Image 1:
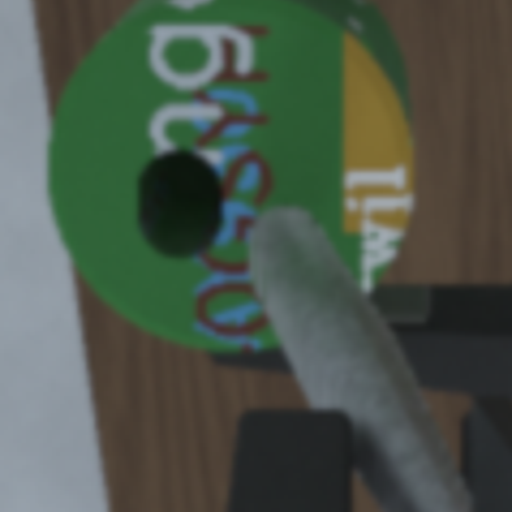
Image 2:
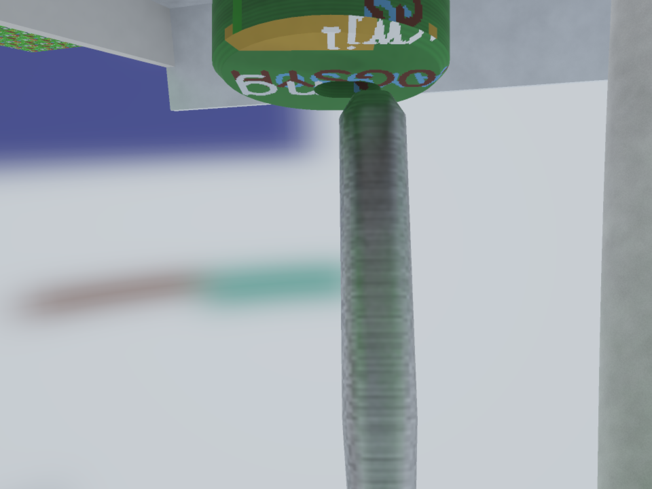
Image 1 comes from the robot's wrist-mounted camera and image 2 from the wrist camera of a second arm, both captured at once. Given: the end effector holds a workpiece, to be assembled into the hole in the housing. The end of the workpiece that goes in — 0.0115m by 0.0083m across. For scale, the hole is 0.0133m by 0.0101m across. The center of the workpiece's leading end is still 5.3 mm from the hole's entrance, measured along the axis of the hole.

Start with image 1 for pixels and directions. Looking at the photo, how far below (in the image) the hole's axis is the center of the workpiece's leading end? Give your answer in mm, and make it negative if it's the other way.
4
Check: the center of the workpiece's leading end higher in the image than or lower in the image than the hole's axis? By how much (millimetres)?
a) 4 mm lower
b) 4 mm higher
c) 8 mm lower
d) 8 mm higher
a
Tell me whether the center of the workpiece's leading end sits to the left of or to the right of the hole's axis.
Right
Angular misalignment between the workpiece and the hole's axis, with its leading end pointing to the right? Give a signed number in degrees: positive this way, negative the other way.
-10
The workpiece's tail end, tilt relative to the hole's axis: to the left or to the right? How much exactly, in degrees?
10° right
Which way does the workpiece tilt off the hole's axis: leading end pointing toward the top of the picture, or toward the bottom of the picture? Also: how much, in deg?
0°
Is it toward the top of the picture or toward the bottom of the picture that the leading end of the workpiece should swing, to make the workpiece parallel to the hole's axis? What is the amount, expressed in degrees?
0°
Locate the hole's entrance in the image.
(180, 204)
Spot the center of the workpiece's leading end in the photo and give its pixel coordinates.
(280, 246)
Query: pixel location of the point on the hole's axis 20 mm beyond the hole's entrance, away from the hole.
(163, 242)
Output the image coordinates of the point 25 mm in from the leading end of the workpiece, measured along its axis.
(312, 301)
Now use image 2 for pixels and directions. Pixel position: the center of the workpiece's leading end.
(371, 97)
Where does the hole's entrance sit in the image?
(347, 89)
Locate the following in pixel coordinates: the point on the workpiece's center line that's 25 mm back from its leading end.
(375, 237)
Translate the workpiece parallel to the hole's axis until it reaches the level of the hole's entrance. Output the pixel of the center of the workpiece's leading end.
(371, 67)
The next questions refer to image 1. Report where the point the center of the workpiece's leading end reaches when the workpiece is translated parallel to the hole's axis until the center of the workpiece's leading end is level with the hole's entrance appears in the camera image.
(282, 236)
